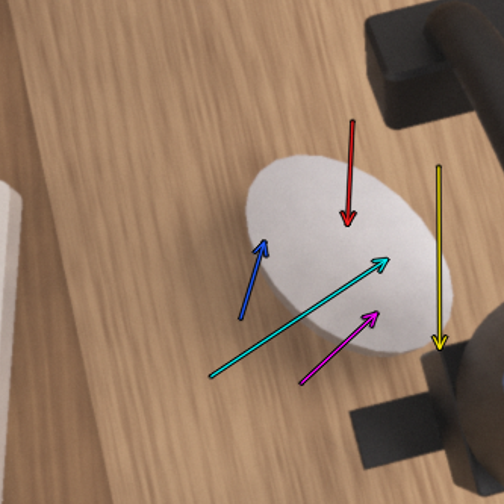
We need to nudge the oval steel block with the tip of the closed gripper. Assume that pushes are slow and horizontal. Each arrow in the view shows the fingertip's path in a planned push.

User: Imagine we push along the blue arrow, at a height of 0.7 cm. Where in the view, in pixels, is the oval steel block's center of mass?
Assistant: (345, 259)

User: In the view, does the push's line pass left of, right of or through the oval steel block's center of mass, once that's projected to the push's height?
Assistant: Left of it

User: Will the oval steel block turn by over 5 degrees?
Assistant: Yes
